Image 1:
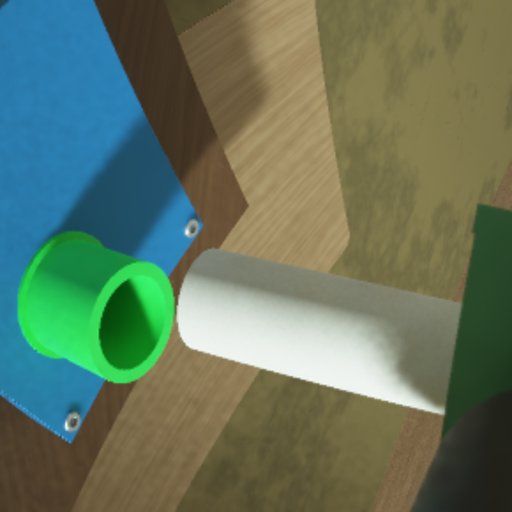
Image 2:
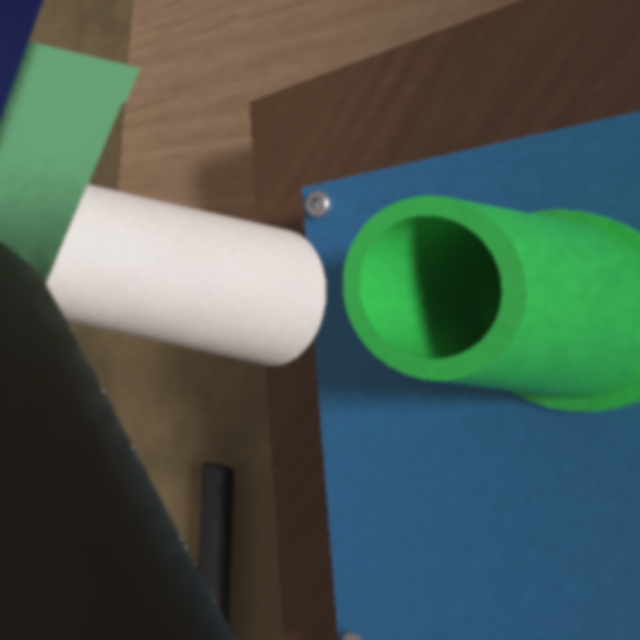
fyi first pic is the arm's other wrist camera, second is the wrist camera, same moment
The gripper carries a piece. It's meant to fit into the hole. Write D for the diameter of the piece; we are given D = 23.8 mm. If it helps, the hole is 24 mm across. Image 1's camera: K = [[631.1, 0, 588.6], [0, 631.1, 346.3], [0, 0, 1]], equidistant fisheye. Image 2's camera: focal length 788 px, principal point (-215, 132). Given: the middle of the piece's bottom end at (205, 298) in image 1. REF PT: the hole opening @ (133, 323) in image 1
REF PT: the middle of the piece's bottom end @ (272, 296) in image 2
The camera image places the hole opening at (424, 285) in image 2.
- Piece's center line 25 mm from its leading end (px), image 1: (297, 321)
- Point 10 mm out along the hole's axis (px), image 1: (160, 334)
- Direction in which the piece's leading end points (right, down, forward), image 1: [-0.97, -0.22, -0.06]
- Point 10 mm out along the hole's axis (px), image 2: (376, 277)
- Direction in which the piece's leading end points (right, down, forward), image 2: [0.97, 0.22, 0.06]
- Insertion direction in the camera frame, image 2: [0.97, 0.17, 0.19]
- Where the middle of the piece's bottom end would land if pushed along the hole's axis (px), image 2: (367, 310)
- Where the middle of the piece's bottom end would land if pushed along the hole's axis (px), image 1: (149, 279)
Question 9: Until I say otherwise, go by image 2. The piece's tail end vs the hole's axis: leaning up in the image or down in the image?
Up
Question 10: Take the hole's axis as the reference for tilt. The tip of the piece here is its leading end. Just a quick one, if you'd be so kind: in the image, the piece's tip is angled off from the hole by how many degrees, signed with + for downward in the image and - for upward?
+3.5°
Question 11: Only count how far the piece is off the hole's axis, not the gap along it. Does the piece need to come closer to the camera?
Yes.
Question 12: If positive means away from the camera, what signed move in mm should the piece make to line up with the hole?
-9.9 mm
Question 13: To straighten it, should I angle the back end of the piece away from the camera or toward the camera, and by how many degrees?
Toward the camera, 7.3 degrees
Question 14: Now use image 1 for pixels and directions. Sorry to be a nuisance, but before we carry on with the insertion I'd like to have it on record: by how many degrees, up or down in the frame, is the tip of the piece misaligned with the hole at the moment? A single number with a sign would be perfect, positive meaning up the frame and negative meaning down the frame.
-4.2°
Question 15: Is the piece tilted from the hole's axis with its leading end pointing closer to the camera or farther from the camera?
Closer
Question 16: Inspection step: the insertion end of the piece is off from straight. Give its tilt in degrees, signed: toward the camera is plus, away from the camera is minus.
6.9°
